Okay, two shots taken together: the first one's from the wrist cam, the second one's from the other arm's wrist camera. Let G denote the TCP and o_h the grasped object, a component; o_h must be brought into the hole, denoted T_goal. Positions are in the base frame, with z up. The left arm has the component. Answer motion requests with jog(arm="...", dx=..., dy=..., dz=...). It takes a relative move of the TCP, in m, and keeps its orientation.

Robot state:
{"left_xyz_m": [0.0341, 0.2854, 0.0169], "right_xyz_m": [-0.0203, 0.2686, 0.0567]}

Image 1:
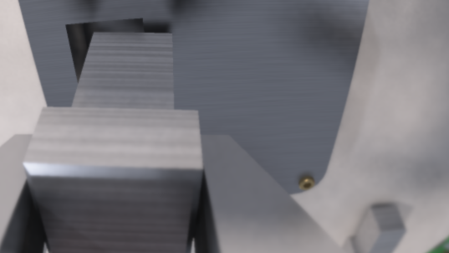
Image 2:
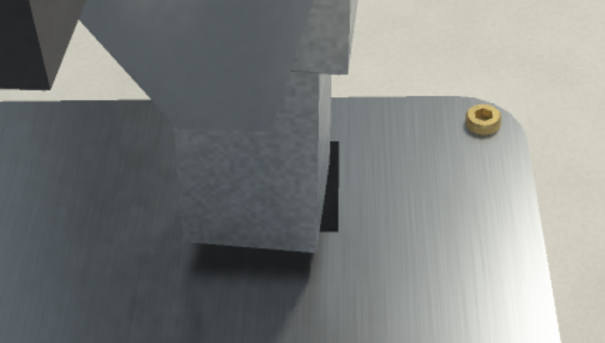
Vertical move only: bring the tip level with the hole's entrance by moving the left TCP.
jog(arm="left", dx=0.0000, dy=0.0000, dz=-0.0021)
